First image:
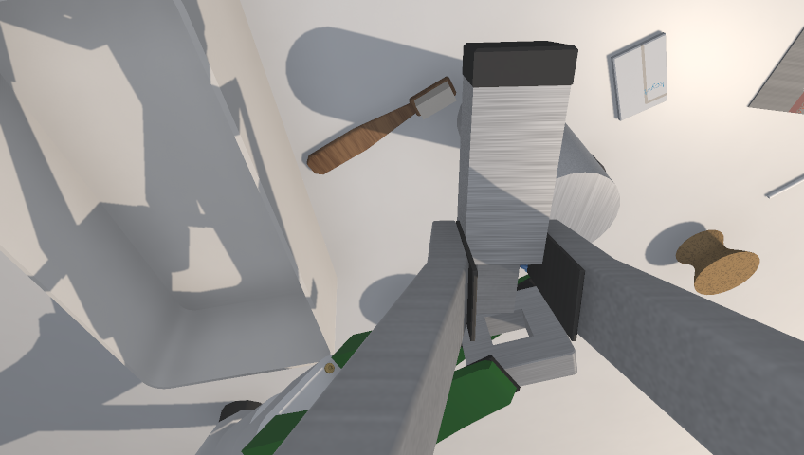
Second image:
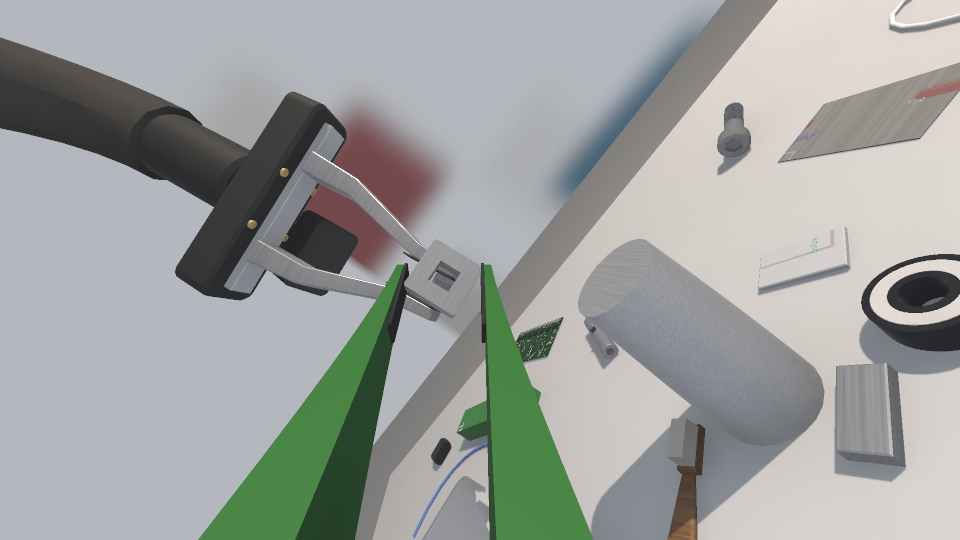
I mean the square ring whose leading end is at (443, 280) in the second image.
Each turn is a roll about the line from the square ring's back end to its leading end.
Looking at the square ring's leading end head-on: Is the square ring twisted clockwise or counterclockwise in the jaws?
counterclockwise
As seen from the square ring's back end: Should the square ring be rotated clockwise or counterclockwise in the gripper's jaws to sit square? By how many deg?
30.3° counterclockwise
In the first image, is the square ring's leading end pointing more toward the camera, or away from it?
toward
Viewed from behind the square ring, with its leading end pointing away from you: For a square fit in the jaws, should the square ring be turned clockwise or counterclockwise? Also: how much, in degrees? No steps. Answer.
30.3° counterclockwise
